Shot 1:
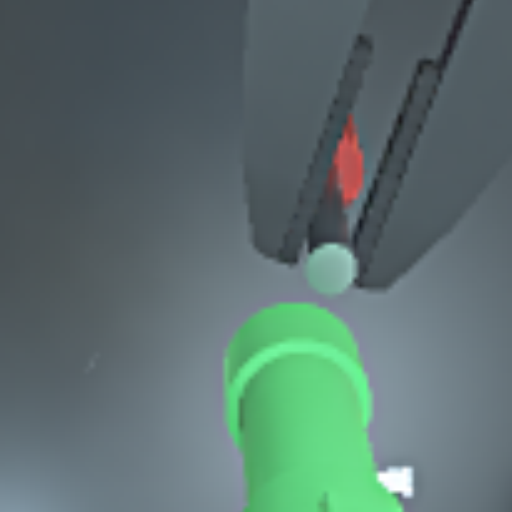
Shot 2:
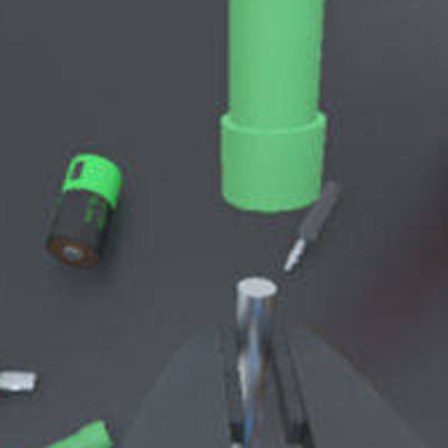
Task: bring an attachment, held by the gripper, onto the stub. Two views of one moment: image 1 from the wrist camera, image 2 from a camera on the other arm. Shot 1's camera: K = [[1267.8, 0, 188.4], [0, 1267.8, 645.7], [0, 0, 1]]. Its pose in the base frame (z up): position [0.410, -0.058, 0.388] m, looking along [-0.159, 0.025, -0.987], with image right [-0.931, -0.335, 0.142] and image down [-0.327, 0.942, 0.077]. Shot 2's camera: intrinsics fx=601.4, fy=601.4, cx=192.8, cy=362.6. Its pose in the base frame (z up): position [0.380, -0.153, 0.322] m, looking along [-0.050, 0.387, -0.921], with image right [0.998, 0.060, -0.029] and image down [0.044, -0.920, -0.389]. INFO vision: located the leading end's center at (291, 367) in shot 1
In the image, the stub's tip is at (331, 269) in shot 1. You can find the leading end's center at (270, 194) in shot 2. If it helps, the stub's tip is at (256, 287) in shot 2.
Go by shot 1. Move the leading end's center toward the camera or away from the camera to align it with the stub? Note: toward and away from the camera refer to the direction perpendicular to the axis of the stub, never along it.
toward
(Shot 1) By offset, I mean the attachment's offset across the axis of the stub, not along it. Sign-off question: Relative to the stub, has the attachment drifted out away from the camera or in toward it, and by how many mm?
Out away from the camera, 6.9 mm
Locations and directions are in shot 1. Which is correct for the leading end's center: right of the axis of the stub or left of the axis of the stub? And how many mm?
5.6 mm left
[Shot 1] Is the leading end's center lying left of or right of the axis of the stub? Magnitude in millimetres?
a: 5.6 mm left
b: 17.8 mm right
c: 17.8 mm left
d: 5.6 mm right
a
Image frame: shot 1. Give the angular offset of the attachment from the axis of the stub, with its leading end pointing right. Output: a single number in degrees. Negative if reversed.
-2.9
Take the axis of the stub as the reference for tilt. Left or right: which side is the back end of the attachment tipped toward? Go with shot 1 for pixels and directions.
Right
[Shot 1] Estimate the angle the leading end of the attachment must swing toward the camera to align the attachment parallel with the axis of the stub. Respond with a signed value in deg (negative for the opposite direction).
-1.0
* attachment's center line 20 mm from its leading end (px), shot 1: (304, 442)
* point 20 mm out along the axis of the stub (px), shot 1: (338, 327)
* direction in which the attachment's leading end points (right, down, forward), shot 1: [0.00, -0.57, 0.83]
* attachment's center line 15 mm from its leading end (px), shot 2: (273, 96)
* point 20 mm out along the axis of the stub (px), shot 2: (266, 165)
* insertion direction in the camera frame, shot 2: [-0.01, 0.81, 0.58]
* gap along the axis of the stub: 12.6 mm
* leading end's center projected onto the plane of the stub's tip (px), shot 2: (264, 263)
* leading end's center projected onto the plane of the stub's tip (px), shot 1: (289, 329)
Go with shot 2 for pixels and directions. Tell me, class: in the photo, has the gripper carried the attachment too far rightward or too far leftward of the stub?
It has carried it too far rightward.
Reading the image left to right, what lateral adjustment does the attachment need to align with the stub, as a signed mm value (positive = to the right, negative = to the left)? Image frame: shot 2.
-1.0 mm
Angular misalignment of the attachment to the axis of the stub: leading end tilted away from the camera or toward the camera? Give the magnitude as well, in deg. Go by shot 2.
0.7 deg away
